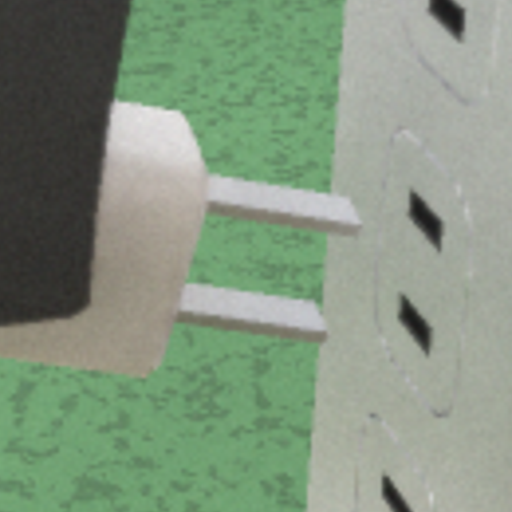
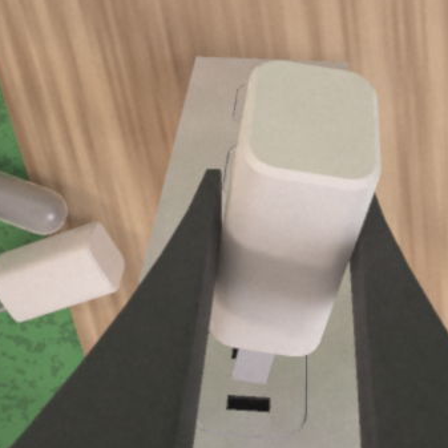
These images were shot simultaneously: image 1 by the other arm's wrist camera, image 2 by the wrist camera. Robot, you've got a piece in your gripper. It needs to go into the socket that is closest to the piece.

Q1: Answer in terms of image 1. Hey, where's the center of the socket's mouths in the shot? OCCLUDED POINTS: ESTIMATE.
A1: [420, 272]

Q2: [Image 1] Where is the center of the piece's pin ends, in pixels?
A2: [339, 271]

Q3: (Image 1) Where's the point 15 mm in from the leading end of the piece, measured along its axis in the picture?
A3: [202, 249]

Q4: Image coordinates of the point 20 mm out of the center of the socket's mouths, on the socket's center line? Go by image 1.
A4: [241, 295]

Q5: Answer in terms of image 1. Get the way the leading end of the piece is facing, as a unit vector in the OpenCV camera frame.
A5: [0.96, 0.16, 0.24]

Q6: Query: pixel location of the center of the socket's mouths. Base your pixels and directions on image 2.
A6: [250, 377]

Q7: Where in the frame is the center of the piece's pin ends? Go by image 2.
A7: [251, 348]

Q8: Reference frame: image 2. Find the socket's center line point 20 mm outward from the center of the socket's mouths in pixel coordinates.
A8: [251, 301]

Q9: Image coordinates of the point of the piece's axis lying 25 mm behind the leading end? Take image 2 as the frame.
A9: [272, 271]

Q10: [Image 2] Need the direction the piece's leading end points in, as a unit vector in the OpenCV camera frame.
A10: [-0.13, 0.75, 0.65]

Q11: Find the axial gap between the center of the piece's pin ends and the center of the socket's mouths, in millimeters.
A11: 9.2

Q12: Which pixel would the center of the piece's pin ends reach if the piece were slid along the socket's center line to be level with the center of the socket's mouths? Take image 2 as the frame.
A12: [250, 383]

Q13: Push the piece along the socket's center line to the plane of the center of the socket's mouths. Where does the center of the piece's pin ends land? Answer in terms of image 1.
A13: [420, 260]

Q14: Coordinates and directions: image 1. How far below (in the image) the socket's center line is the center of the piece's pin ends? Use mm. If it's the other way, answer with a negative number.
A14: -1.2

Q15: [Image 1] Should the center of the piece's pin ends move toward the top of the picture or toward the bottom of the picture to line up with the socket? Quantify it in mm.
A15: 1.2 mm down

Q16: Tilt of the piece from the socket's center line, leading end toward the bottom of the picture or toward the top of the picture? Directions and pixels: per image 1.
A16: Down

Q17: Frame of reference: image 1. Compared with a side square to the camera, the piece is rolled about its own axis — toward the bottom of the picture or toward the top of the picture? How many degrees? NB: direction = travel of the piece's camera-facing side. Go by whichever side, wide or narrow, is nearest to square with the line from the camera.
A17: 26 deg down

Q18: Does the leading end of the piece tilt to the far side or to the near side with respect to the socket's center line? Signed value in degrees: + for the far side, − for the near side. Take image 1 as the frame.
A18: -1

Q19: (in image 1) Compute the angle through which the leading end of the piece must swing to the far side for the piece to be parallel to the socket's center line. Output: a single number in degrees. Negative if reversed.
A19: 1
